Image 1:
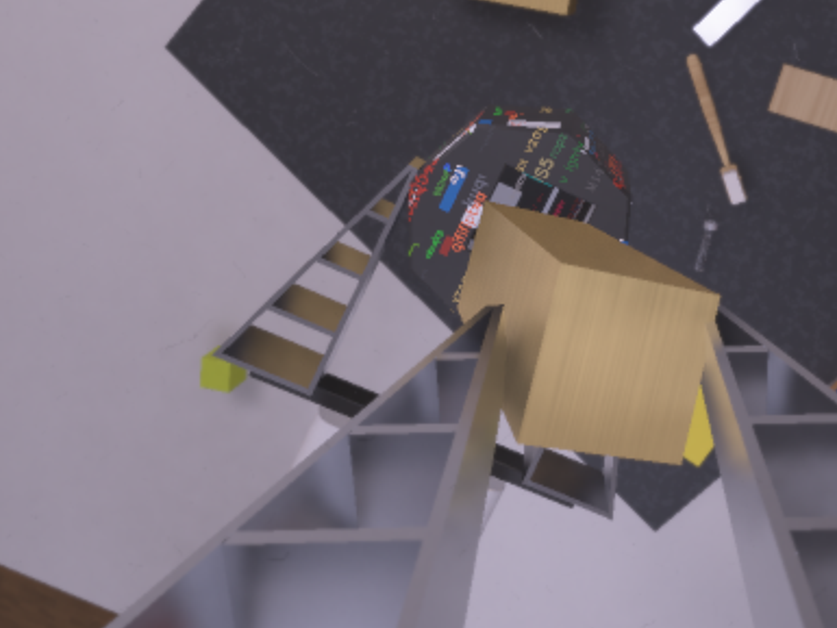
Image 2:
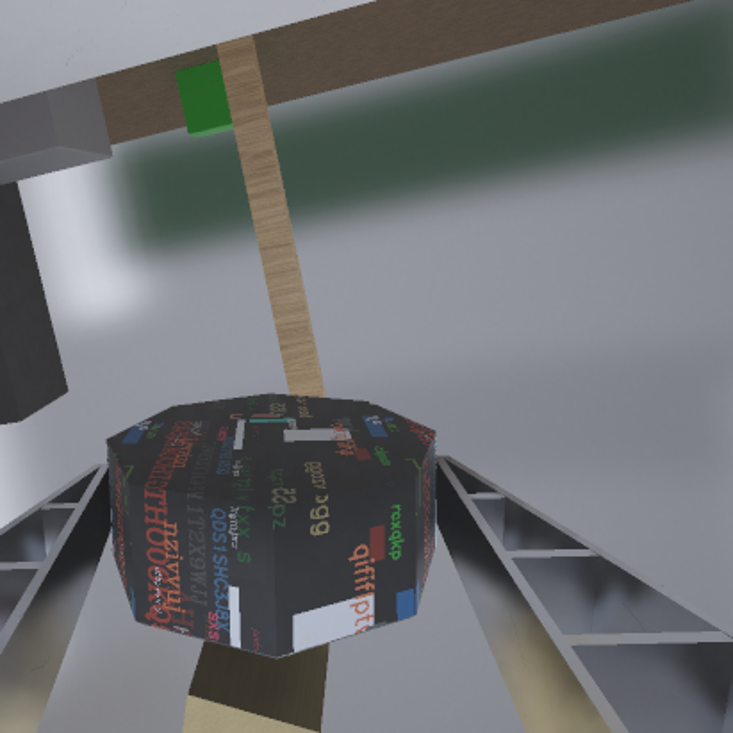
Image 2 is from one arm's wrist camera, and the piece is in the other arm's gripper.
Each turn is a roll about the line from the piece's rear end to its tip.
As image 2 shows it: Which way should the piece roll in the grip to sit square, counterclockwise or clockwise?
Clockwise
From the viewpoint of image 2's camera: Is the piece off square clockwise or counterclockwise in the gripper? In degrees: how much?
Counterclockwise, 16°
